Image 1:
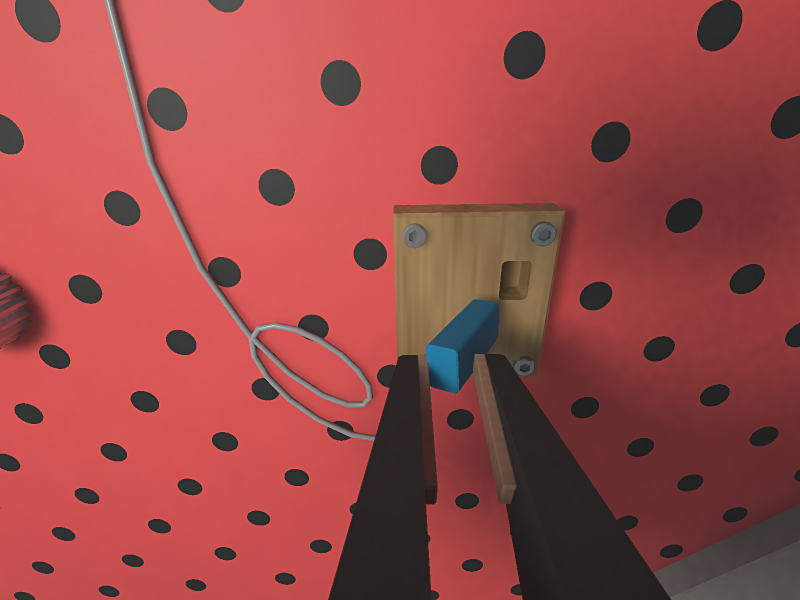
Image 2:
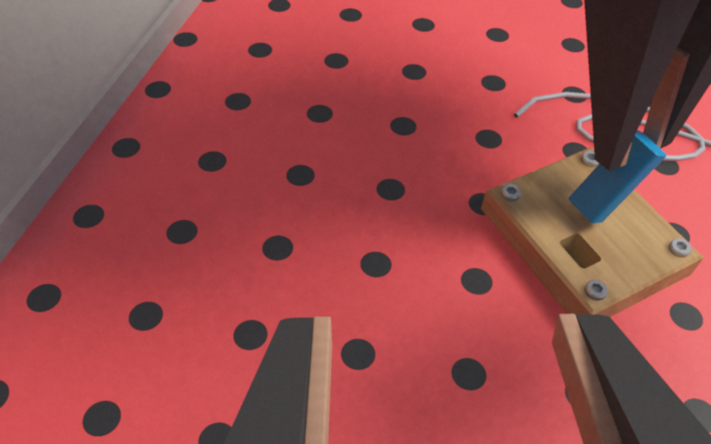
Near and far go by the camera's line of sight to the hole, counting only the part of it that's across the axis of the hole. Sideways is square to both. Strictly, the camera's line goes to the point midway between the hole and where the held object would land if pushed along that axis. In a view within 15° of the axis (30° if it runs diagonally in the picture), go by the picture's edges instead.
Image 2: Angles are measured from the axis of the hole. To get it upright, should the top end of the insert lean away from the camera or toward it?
toward
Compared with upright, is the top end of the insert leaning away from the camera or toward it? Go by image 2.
away
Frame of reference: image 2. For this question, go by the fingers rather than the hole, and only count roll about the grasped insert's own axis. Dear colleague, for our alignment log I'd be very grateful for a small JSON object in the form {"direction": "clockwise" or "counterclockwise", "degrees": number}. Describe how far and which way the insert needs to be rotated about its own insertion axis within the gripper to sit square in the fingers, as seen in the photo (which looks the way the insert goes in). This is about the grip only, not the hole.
{"direction": "clockwise", "degrees": 4}
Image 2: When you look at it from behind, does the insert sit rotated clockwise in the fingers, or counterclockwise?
counterclockwise
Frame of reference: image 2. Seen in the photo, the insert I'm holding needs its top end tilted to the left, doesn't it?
Yes
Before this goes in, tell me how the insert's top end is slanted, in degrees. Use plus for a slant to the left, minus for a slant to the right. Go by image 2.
-16°
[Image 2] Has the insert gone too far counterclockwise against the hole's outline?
Yes
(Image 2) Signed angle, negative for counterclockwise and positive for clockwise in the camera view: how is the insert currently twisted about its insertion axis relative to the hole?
-5°
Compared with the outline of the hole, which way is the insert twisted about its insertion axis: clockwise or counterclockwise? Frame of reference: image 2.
It's twisted counterclockwise.
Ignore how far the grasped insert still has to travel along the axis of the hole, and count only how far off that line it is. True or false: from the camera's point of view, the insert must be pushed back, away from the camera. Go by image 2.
False
